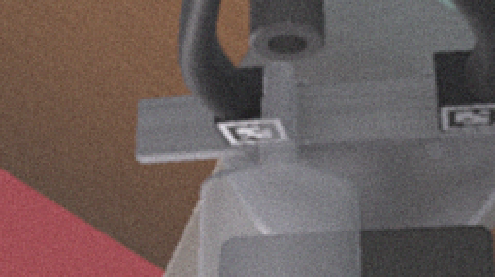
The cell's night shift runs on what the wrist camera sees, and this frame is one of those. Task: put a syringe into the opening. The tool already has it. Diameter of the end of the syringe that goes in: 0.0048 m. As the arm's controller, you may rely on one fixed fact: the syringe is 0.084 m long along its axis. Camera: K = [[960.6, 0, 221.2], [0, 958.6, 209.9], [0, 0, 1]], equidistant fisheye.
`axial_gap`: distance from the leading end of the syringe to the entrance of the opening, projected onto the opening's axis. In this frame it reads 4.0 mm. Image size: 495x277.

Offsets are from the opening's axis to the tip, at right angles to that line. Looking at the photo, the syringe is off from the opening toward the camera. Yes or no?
Yes

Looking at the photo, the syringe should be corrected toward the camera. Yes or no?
No

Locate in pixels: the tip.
(279, 68)

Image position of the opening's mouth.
(287, 44)

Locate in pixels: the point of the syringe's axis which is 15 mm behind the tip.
(279, 178)

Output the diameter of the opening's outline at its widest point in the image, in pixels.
41

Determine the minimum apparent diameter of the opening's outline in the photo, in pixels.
20

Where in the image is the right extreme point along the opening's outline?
(307, 44)

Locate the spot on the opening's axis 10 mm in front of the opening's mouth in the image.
(287, 114)

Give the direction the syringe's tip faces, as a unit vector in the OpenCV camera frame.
[0.02, -0.94, 0.33]

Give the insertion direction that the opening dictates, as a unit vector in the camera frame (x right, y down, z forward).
[0.02, -0.94, 0.33]

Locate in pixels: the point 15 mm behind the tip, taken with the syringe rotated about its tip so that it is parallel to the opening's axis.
(279, 178)
